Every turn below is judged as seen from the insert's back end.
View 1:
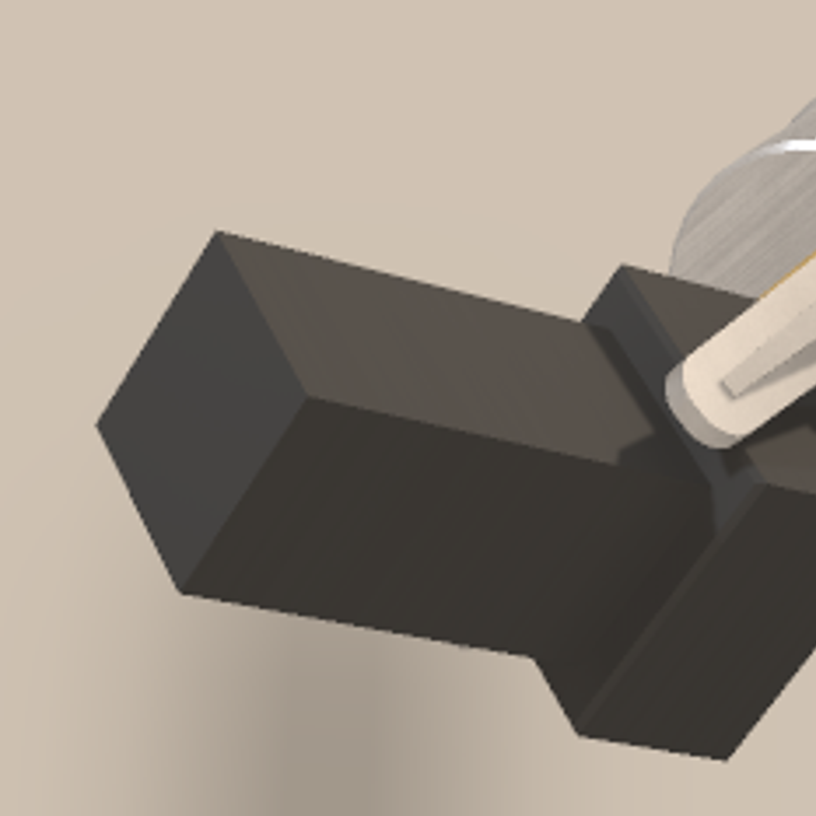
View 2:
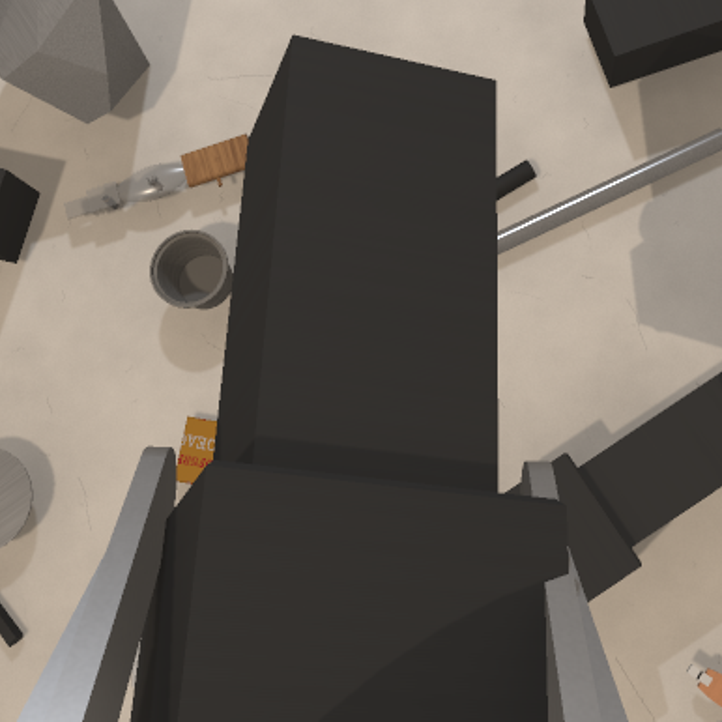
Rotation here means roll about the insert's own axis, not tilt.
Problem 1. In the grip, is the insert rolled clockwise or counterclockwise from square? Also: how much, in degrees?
17 degrees clockwise
